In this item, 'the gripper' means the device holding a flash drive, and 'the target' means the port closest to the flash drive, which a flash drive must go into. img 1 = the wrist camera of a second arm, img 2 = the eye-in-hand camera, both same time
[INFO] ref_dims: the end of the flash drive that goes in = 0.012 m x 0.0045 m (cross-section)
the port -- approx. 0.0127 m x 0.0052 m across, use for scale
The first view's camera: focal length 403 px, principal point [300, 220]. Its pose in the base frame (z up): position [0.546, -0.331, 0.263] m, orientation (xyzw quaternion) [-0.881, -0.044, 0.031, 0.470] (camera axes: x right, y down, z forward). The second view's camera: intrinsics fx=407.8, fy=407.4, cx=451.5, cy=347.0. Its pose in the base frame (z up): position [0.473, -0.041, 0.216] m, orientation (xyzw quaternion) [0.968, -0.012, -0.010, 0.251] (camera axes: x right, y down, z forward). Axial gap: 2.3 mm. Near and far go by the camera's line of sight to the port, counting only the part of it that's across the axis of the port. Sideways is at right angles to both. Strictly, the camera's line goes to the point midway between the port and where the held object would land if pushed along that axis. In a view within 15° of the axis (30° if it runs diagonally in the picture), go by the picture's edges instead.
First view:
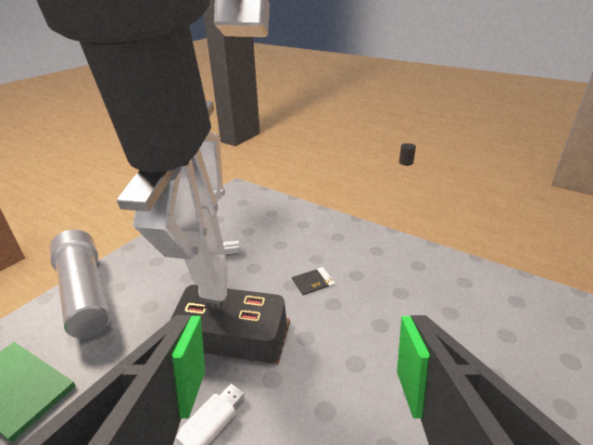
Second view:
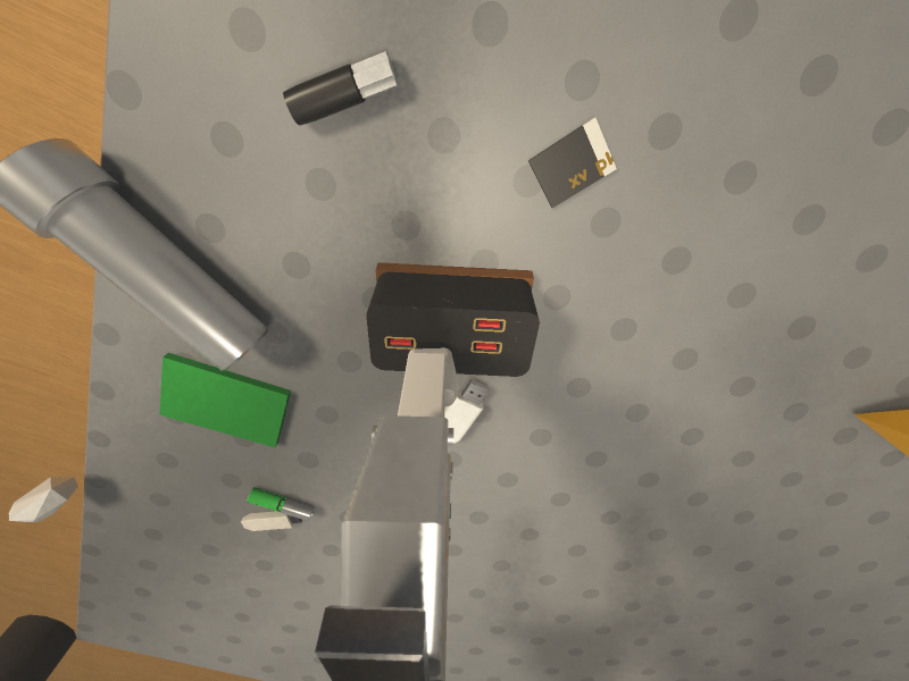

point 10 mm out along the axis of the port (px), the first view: [192, 300]
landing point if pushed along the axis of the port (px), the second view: [429, 343]
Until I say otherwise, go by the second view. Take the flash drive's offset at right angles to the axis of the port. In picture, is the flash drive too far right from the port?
Yes
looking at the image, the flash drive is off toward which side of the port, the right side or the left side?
the right side
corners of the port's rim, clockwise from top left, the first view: [188, 304], [205, 306], [202, 312], [186, 310]
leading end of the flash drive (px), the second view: [428, 346]
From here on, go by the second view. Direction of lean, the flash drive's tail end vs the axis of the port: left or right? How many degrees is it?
right, 4 degrees
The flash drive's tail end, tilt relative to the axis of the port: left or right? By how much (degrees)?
right, 4 degrees
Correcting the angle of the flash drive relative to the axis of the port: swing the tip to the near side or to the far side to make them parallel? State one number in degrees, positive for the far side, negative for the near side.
-15
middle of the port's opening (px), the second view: [400, 343]
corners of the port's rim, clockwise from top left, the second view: [386, 338], [413, 339], [413, 348], [387, 346]
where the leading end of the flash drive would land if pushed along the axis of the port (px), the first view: [213, 309]
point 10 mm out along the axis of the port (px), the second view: [397, 356]
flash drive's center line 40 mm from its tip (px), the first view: [212, 263]
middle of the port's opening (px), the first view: [195, 308]
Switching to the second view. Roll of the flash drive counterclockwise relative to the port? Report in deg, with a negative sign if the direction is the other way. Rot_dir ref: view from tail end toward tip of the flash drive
2
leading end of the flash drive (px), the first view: [213, 308]
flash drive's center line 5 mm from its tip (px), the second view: [429, 351]
